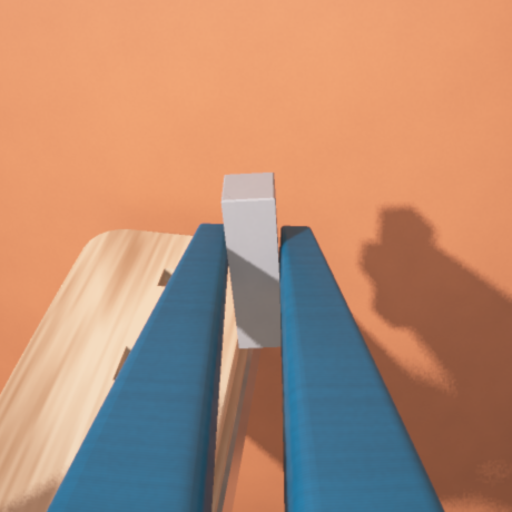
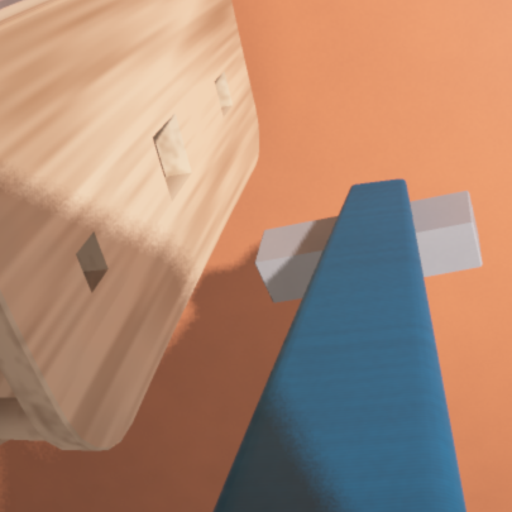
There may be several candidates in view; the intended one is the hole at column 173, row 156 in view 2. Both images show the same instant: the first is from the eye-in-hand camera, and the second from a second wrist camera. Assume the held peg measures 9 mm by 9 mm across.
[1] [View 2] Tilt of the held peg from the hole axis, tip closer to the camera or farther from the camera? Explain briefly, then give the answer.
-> If it were straight, the held peg would be seen about 74° from end-on
It's seen about 70° from end-on
Its tail end leans 74 - 70 = 4° closer to the camera, so its tip points farther from the camera
Final answer: Farther
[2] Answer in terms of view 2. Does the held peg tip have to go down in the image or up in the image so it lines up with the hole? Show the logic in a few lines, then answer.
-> Tip at [267, 266], hole at [173, 156]
Gap along the axis ≈ 7.7 mm
Pushed straight in, it lands at [225, 270]
Its miss has a component of 120.2 px down in the image
Scale that way ≈ 6.22 px/mm
Offset = 120.2 / 6.22 = 19.3 mm
Final answer: Up
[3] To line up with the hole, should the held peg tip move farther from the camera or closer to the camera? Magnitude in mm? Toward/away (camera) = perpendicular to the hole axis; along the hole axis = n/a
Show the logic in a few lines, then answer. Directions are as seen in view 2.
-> View 2: tip at [267, 266], hole at [173, 156]
View 1: tip at [261, 332], hole at [141, 365]
Let g be the gap along the axis, d the offset away from view 2's camera, and s the offset downward in view 2
s ≈ 19.3 mm
In view 2 it looks 12.9 mm out along the axis: 0.92 g + 0.39 d - 0.04 s = 12.9
In view 1 it looks 25.5 mm across the axis (right is positive): 0.74 d + 0.67 s = 25.5
Solving: g = 7.7 mm, d = 17.0 mm
Final answer: Closer, 17.0 mm
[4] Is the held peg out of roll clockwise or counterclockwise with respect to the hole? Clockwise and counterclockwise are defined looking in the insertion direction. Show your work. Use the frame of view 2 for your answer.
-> Across its tip, its midline runs from [258, 246] to [276, 285]
Matched to the hole, that would run from [259, 244] to [276, 287]
So it's rolled about 7° counterclockwise
Final answer: Counterclockwise
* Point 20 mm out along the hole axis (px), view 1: [131, 296]
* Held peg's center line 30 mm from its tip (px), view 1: [250, 213]
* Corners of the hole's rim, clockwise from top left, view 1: [126, 345], [170, 352], [159, 387], [112, 379]
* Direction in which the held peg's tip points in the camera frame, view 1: [0.06, 0.83, 0.55]
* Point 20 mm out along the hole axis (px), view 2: [301, 136]
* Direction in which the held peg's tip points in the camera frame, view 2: [-0.97, 0.19, 0.14]
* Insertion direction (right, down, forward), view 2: [-0.99, 0.12, 0.08]
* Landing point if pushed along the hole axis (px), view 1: [260, 357]
